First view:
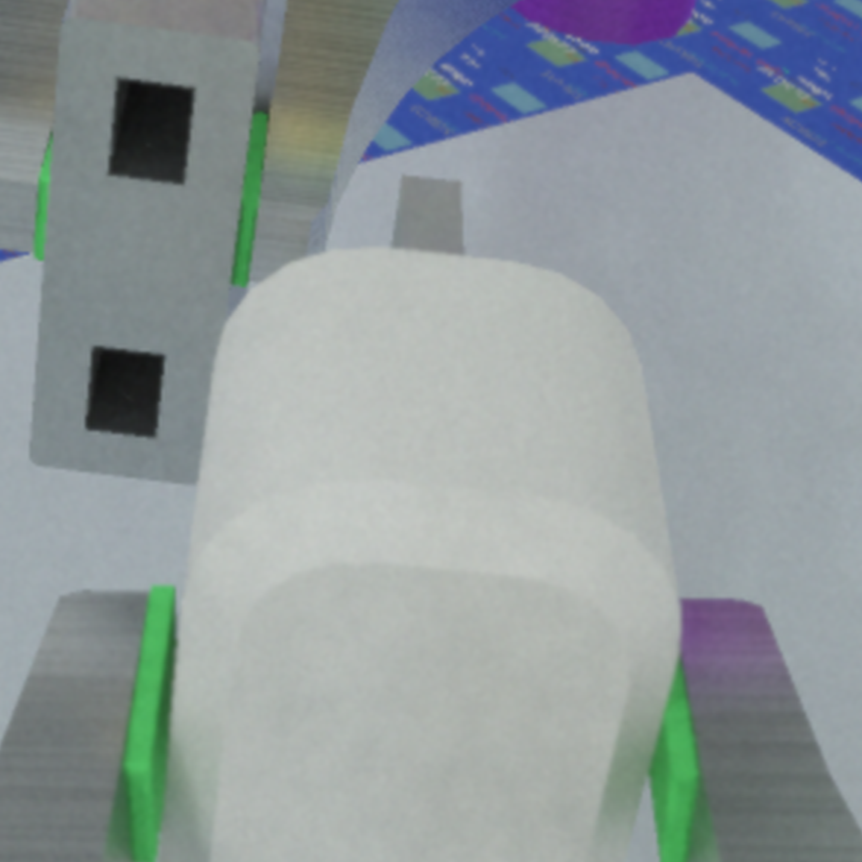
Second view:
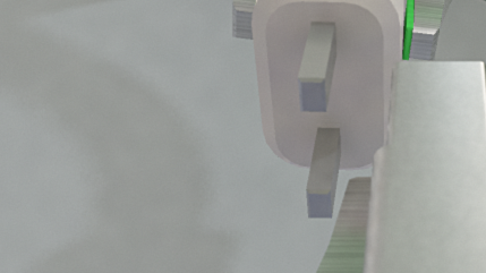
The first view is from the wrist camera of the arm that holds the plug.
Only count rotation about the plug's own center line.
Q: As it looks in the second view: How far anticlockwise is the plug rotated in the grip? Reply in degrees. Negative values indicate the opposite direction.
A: 6.4

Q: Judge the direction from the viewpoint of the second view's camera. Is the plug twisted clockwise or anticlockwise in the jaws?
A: anticlockwise

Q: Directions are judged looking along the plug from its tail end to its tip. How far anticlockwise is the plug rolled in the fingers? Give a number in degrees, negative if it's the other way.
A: -6.4

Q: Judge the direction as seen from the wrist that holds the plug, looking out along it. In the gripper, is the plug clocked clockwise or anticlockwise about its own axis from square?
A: clockwise
